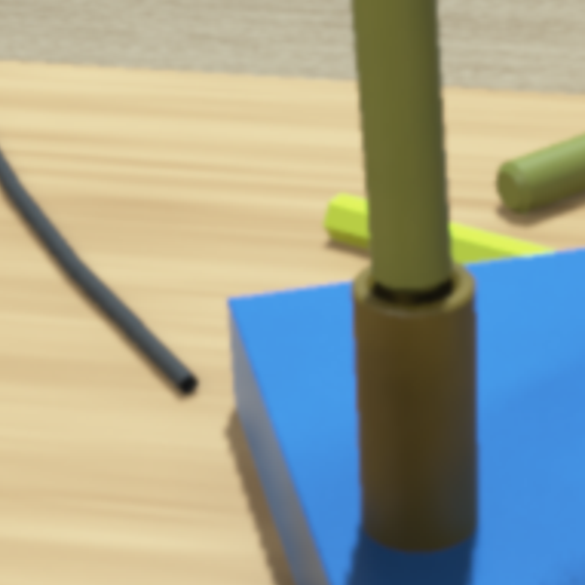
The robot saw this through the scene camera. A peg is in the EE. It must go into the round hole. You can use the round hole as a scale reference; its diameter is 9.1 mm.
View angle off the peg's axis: 63°
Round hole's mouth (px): [413, 282]
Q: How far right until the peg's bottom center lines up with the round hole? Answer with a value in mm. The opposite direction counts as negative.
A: 0.1
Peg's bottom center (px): [413, 279]
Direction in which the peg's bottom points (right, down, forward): [0.06, 0.90, 0.43]
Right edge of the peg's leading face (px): [442, 278]
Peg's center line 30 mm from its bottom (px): [395, 20]
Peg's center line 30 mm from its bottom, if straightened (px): [406, 23]
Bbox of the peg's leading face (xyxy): [383, 266, 442, 293]
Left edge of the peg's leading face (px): [383, 281]
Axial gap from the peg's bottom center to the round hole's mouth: 0.3 mm
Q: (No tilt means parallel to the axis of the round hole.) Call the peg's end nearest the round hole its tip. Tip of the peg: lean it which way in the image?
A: Left
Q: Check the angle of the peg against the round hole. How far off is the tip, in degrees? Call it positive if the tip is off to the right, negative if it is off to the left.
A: +2°
